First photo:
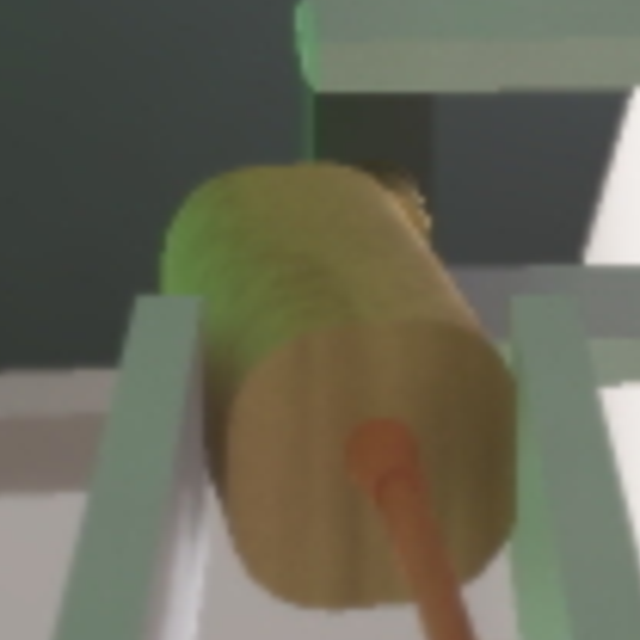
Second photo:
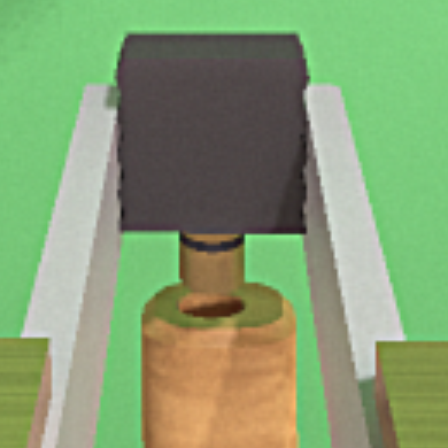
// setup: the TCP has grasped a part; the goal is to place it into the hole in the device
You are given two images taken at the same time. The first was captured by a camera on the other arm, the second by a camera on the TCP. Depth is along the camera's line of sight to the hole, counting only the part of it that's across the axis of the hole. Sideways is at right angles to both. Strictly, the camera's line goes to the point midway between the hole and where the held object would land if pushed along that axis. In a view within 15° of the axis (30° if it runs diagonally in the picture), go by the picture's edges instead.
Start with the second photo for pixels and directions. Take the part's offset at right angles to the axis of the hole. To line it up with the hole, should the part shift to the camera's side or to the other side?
the other side
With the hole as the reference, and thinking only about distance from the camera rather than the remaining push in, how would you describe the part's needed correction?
Further from the camera
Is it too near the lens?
Yes
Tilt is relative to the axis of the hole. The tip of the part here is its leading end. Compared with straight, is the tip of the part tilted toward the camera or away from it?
The tip is tilted 7.7° away from the camera.
